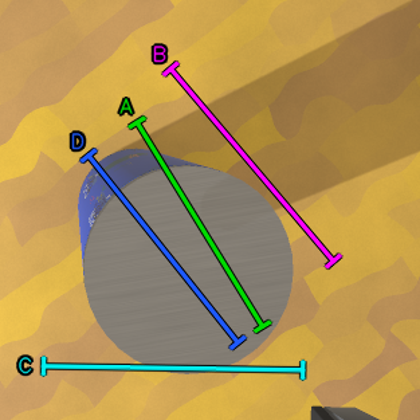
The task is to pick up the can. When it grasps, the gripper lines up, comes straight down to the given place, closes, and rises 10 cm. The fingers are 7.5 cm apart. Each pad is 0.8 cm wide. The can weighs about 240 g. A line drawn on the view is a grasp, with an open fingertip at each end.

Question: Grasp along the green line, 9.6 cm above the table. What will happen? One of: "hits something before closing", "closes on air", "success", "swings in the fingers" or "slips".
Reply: success
